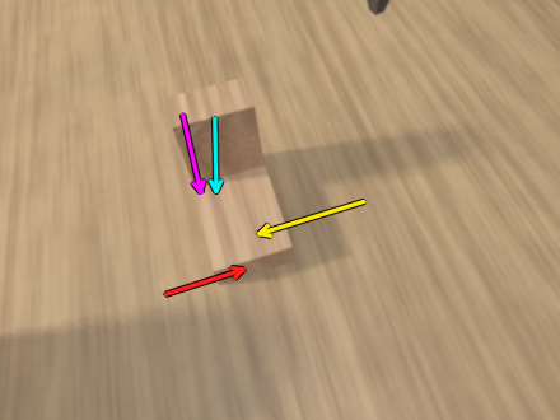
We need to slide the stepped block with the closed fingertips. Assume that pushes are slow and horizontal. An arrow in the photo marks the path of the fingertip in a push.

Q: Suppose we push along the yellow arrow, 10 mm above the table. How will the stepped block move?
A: It slides, and turns clockwise by about 20° (seen from above).
